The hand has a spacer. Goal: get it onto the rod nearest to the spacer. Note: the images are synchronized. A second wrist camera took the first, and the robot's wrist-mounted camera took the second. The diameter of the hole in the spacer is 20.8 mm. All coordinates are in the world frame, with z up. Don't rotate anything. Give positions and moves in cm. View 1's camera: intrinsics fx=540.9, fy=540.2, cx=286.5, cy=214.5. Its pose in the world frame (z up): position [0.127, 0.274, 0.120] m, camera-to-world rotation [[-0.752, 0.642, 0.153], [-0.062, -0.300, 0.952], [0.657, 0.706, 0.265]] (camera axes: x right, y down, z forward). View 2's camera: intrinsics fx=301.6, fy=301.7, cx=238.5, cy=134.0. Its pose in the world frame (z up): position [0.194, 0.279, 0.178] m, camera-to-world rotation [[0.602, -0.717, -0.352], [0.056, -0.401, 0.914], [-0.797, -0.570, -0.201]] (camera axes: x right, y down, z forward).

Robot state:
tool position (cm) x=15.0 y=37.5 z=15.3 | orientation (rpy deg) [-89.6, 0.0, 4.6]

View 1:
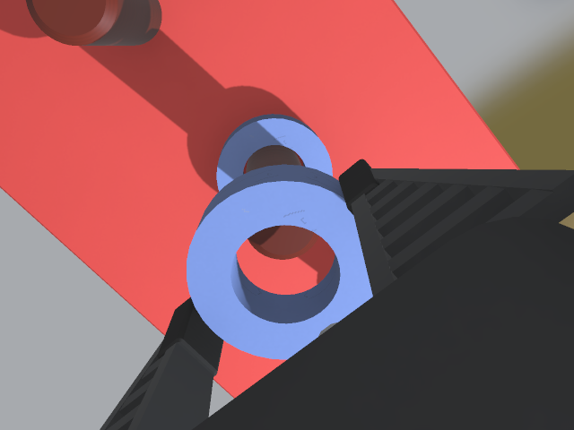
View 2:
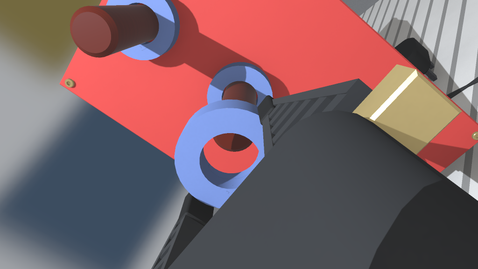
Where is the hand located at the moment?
x=15.0 y=37.5 z=15.3
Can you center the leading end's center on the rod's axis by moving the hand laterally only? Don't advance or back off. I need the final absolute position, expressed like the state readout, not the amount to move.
x=14.9 y=37.5 z=15.3
